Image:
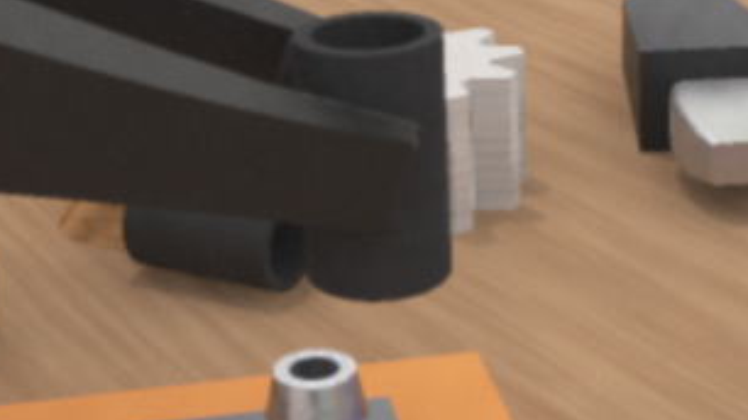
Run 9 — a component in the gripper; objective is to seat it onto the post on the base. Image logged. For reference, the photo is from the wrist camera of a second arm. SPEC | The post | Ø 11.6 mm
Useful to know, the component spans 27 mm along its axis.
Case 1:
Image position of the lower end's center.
x=379, y=272

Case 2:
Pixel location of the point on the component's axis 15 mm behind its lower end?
x=372, y=140

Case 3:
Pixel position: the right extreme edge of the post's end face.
x=355, y=366

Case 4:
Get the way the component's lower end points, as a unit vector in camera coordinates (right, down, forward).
[0.05, 0.96, 0.29]

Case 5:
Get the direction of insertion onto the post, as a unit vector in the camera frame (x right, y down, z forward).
[0.05, 0.96, 0.29]

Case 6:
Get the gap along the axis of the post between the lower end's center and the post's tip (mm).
11

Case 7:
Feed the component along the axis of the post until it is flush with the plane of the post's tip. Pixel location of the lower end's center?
x=383, y=367

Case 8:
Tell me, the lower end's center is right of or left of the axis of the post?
right
